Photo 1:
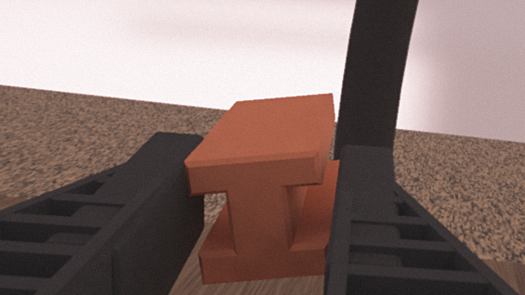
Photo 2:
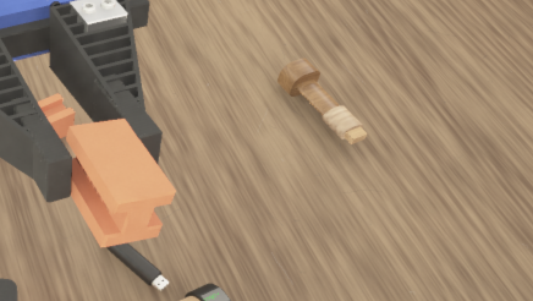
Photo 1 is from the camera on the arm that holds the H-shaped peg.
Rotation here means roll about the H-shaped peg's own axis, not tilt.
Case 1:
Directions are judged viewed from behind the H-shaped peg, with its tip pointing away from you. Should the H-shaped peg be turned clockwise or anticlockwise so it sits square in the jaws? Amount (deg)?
clockwise, 9°

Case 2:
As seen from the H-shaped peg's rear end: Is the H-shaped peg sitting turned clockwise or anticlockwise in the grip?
anticlockwise

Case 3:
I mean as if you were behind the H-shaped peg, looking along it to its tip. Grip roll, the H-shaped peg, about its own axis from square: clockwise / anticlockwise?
anticlockwise

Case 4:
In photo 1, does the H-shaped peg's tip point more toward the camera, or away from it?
away
